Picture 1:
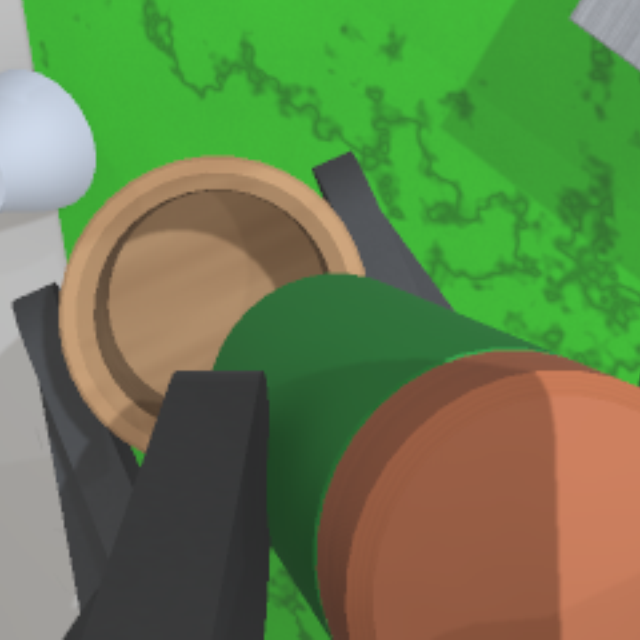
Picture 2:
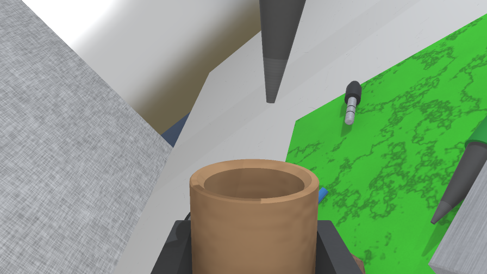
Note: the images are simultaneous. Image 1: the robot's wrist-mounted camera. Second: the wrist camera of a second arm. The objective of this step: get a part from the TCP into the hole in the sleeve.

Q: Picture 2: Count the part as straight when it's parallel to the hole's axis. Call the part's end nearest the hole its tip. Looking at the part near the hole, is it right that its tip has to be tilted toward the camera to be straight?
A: Yes
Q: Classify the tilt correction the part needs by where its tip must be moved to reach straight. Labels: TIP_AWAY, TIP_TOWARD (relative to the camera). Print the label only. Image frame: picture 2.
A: TIP_TOWARD
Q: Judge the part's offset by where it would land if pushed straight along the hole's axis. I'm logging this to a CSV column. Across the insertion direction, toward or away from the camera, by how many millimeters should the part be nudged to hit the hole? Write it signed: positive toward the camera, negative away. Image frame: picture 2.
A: -3.6
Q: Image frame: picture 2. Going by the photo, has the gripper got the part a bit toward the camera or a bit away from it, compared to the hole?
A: A bit toward the camera, 3.6 mm.
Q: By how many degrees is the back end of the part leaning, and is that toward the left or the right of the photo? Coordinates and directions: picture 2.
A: 5.3°, toward the right.
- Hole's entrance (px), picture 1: [215, 310]
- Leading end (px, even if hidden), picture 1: [264, 343]
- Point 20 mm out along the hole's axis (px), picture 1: [212, 322]
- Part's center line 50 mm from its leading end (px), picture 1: [358, 421]
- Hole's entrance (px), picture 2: [254, 176]
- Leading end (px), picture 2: [270, 102]
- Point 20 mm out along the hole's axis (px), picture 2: [254, 95]
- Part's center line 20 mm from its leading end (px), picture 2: [281, 9]
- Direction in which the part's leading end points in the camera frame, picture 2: [-0.09, 0.95, 0.31]
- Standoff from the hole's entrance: 19.0 mm
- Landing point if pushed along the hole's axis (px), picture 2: [269, 182]
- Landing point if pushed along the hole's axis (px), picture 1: [261, 330]
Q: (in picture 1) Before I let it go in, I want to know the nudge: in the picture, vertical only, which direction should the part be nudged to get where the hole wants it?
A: Up
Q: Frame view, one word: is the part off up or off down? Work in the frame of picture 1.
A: down
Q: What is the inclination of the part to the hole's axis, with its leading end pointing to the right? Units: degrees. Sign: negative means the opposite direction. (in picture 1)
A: -6.6
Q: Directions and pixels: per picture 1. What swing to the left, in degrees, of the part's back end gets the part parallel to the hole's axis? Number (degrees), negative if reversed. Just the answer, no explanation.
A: 6.6
